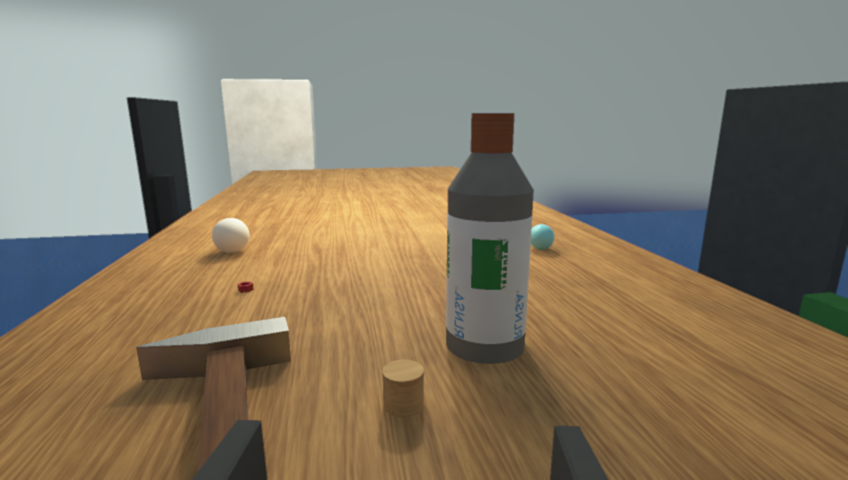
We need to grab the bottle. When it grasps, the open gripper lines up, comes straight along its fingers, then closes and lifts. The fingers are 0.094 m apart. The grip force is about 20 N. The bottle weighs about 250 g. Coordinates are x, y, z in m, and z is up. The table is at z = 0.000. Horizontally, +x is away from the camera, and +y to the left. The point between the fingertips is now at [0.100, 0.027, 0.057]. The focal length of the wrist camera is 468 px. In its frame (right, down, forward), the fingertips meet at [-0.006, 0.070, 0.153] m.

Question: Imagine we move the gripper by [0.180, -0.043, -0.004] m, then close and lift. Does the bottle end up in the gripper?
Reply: Yes.

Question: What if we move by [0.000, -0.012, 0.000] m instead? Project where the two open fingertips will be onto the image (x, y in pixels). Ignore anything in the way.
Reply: [302, 450] and [589, 456]

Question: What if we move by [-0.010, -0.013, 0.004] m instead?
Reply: [296, 460] and [604, 466]

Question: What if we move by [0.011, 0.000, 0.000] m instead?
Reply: [275, 428] and [543, 433]

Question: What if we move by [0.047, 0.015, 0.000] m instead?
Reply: [264, 374] and [485, 377]

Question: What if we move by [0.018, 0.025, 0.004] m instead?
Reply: [210, 406] and [468, 410]

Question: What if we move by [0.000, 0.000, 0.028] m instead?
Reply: [256, 373] and [557, 378]
